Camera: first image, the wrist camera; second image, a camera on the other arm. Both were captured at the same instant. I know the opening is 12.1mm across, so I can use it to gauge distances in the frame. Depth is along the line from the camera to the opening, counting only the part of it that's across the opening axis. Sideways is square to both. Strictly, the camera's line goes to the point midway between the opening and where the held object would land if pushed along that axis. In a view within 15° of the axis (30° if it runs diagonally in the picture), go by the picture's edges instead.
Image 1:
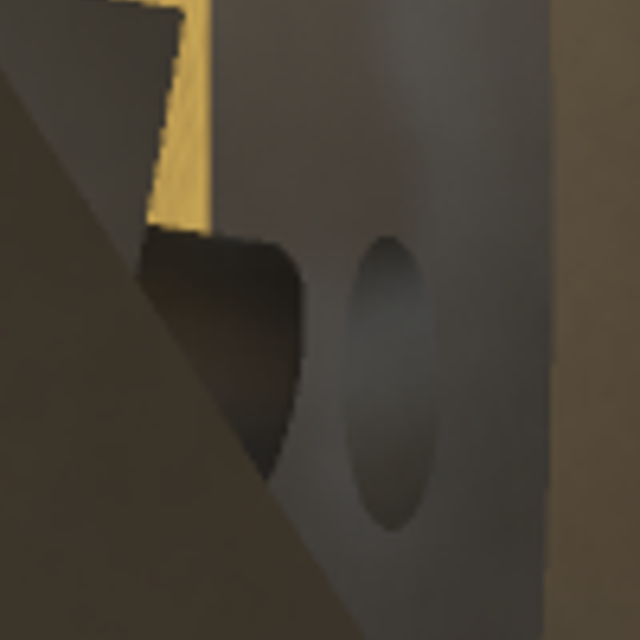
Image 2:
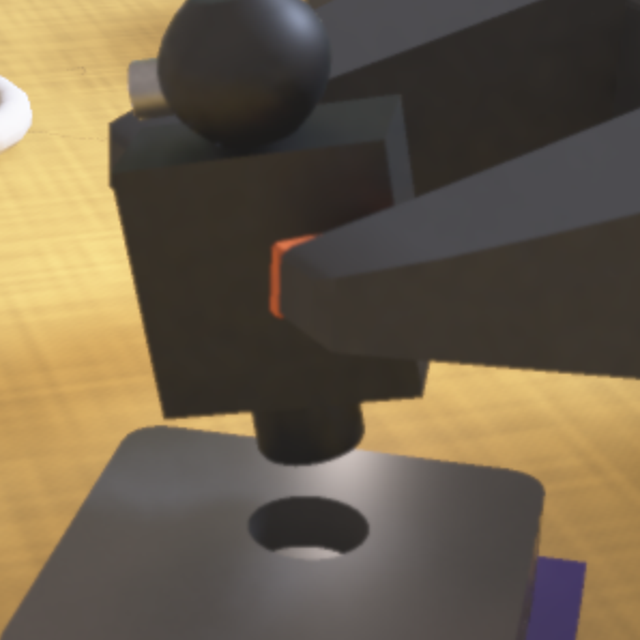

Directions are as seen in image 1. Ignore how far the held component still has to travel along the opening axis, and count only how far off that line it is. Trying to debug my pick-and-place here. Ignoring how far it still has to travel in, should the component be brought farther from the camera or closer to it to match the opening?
Farther

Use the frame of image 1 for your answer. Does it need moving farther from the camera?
Yes.

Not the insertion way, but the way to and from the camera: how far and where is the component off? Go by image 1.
5.0 mm too close to the camera

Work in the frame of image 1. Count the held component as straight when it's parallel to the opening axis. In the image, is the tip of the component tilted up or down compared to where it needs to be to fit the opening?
down

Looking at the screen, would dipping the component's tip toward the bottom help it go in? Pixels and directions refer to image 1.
No
